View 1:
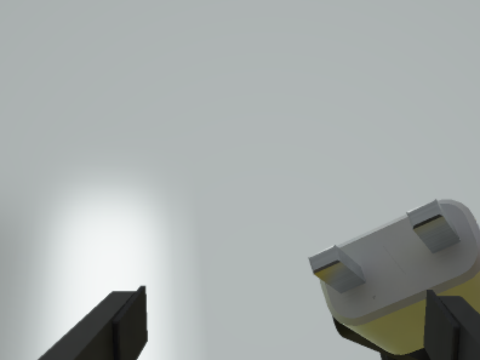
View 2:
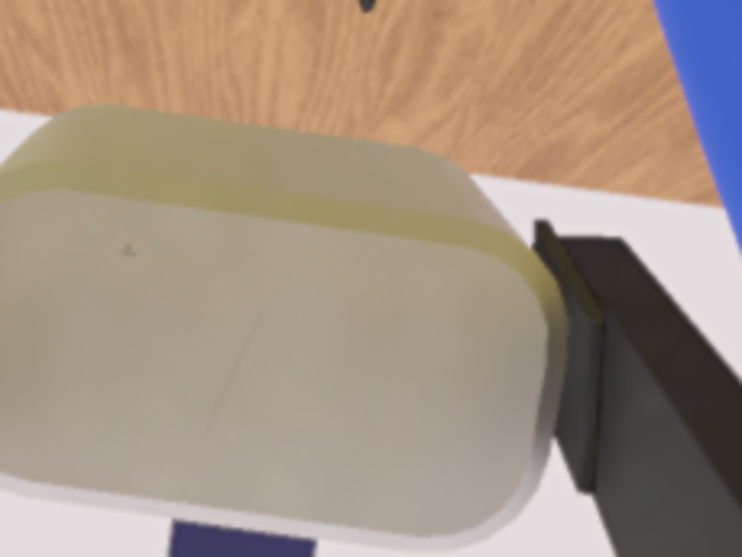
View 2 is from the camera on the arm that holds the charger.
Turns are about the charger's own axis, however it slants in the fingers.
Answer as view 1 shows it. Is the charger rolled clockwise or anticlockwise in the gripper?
anticlockwise

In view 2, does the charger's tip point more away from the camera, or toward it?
away

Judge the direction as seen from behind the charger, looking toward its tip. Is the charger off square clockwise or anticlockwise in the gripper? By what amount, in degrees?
clockwise, 7.3 degrees

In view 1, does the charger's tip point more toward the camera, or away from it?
toward

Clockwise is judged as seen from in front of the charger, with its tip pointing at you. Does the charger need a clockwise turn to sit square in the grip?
yes
